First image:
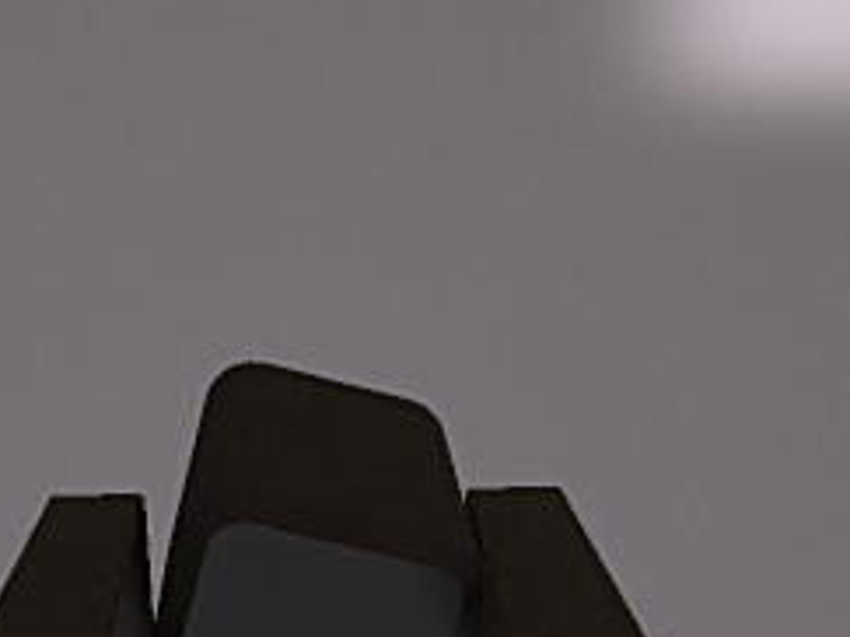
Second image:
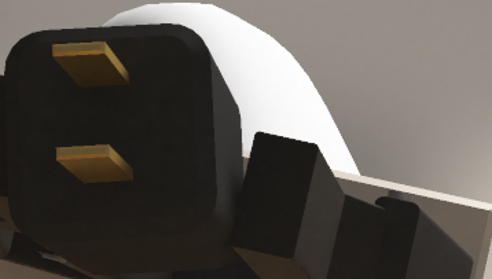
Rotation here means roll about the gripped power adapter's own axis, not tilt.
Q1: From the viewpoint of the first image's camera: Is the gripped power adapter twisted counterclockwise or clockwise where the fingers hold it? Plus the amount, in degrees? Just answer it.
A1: clockwise, 16°
